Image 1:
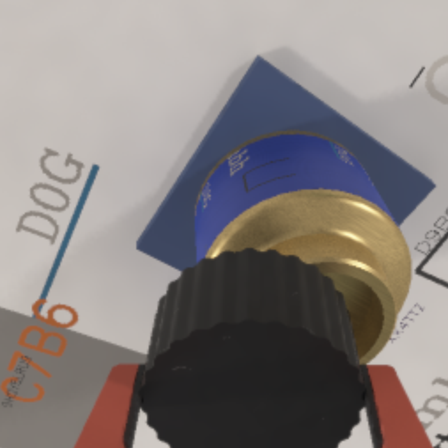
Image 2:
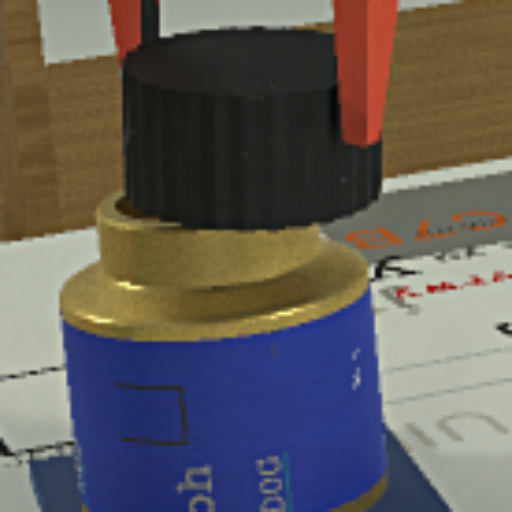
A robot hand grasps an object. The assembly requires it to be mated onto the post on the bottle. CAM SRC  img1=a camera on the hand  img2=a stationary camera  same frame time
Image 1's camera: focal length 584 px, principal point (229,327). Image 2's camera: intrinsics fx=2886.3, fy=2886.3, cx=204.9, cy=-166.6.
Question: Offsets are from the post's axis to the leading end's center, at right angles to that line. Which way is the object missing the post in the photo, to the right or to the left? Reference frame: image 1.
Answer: It's missing it to the left.
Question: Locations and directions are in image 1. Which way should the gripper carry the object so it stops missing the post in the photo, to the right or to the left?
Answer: It should carry it to the right.
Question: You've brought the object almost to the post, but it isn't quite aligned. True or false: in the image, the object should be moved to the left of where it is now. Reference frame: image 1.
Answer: False
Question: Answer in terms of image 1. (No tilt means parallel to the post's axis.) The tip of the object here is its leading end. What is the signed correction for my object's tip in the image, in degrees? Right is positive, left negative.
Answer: -6°
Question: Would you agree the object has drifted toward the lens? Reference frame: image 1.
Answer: Yes
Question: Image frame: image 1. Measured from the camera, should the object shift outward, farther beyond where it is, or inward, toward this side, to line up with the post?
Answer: Outward
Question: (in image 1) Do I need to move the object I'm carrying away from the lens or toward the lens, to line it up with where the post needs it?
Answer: I need to move it away from the lens.
